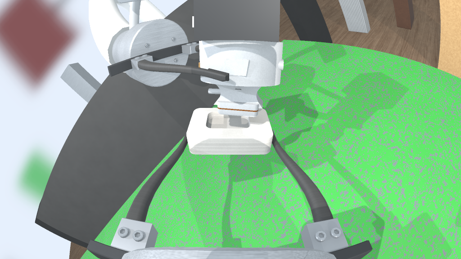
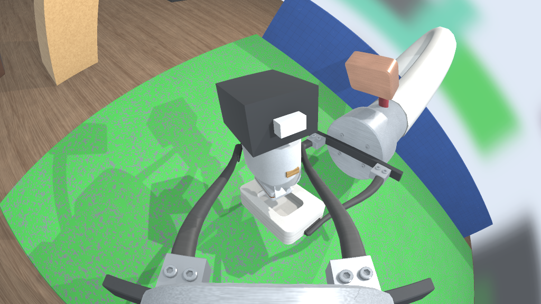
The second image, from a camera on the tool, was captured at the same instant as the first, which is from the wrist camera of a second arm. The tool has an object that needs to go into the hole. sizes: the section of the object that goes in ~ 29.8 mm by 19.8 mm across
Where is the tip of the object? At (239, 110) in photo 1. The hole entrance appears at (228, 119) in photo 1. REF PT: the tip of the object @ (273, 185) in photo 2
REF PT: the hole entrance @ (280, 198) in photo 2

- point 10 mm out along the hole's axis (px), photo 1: (228, 108)
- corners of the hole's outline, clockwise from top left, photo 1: (208, 111), (248, 111), (250, 128), (205, 128)
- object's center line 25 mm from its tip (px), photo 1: (239, 78)
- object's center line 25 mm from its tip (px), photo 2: (270, 160)
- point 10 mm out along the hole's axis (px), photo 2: (280, 189)
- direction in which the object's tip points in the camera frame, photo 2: [0.09, 0.81, 0.59]
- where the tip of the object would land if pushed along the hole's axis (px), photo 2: (273, 193)
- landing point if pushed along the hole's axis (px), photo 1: (238, 119)
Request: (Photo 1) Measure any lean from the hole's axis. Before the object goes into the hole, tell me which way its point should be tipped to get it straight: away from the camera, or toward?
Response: Away
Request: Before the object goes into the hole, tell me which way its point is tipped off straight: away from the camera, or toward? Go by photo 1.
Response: Toward
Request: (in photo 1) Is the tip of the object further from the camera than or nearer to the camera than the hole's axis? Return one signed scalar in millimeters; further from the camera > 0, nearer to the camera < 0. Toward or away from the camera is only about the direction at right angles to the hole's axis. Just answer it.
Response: 0
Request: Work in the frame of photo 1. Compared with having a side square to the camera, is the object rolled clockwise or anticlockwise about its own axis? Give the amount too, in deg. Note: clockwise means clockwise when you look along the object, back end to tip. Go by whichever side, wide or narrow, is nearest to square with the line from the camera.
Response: 8° clockwise
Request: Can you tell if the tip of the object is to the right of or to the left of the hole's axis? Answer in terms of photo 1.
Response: right
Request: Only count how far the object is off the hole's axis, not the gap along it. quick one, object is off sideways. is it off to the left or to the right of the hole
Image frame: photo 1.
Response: to the right
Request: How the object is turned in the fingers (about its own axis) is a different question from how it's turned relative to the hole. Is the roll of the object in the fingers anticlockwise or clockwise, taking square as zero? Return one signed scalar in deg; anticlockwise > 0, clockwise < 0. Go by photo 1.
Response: 29
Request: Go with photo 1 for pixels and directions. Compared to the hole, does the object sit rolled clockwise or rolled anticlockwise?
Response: clockwise
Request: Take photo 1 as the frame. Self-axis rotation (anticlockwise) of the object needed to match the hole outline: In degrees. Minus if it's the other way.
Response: 11
